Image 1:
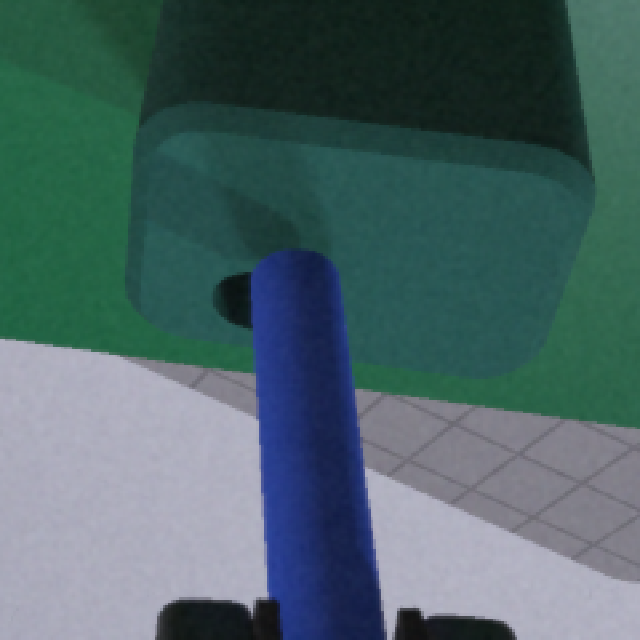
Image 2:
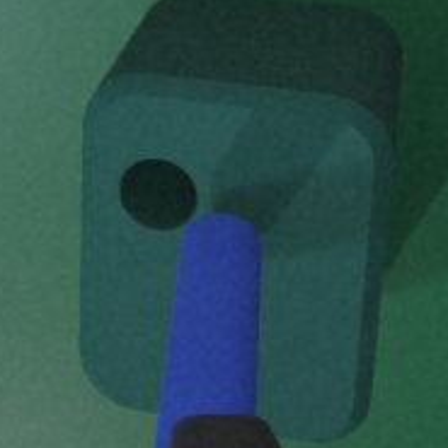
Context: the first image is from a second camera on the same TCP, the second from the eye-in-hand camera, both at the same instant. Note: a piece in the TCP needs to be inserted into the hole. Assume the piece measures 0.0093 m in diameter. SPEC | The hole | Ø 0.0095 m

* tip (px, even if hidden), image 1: (294, 276)
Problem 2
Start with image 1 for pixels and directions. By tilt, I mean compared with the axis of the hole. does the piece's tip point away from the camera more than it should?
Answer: yes
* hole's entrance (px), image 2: (158, 194)
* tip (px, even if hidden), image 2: (221, 243)
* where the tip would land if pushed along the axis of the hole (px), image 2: (225, 231)
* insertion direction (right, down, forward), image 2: [0.29, -0.28, 0.92]
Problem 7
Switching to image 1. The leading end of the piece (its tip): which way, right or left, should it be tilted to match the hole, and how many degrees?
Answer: Right, 6°
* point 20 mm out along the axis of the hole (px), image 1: (240, 459)
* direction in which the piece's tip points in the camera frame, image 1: [0.03, -0.53, 0.85]
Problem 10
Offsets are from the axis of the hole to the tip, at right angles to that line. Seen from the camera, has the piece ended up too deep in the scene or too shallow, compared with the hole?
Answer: Too shallow
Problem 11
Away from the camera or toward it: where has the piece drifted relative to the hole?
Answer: Toward it
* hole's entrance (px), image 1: (255, 301)
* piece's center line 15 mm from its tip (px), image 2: (214, 326)
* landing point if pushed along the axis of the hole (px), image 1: (296, 255)
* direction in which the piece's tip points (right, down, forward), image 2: [0.18, -0.38, 0.91]
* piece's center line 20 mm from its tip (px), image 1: (308, 427)
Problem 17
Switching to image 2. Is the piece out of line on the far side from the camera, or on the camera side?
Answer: On the far side from the camera, 1.0 mm.
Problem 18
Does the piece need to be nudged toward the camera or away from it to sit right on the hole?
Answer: Toward it
